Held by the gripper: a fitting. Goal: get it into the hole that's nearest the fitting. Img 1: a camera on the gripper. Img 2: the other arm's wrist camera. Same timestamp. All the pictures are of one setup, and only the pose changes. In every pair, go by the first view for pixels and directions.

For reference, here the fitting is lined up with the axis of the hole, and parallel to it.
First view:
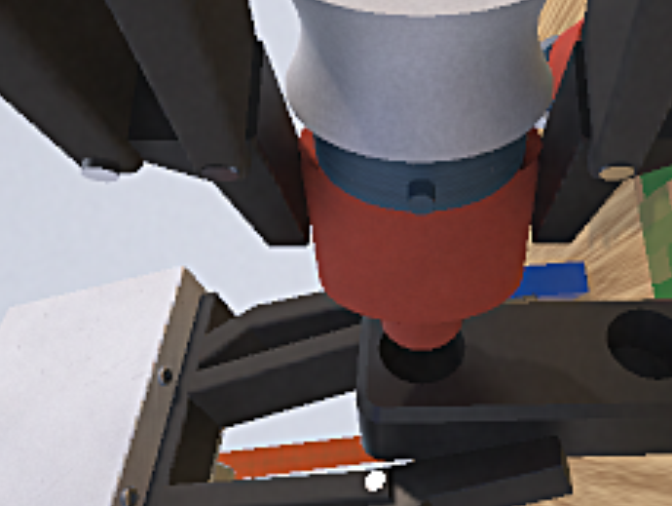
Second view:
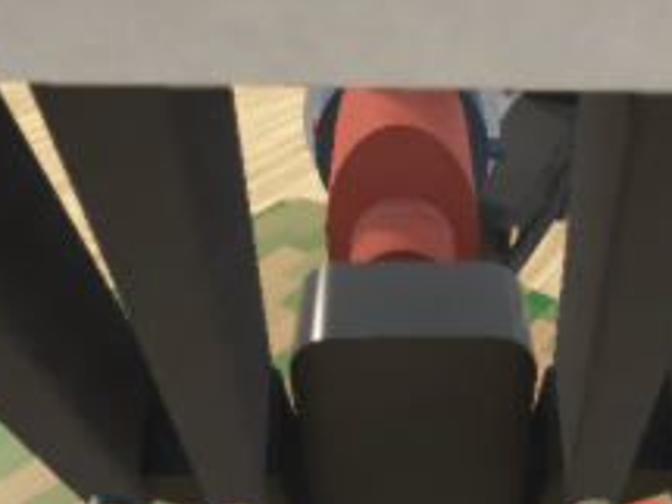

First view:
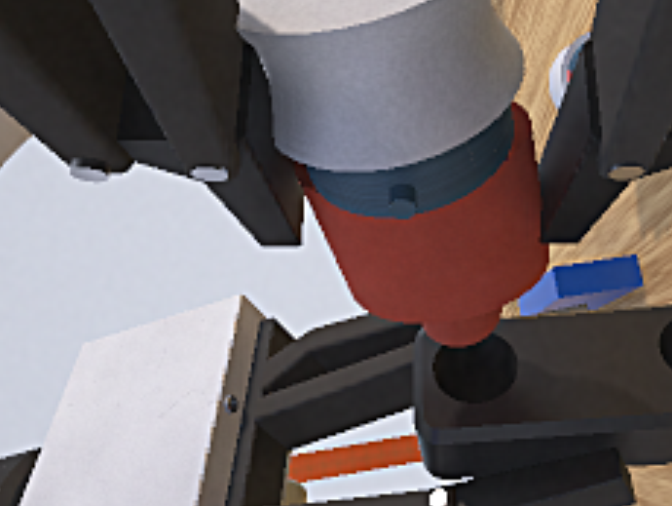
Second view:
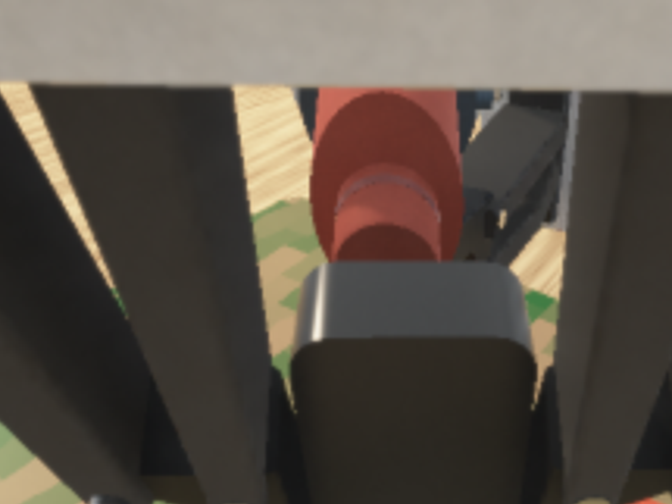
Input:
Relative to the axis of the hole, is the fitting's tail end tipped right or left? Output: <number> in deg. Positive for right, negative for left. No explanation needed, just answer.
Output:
-6
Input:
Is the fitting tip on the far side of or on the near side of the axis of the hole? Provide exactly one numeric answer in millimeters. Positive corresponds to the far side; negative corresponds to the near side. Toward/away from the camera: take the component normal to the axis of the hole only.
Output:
2.8
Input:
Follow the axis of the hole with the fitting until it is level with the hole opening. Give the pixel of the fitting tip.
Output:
(466, 356)
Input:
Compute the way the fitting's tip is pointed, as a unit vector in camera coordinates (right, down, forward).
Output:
[0.18, 0.69, 0.70]
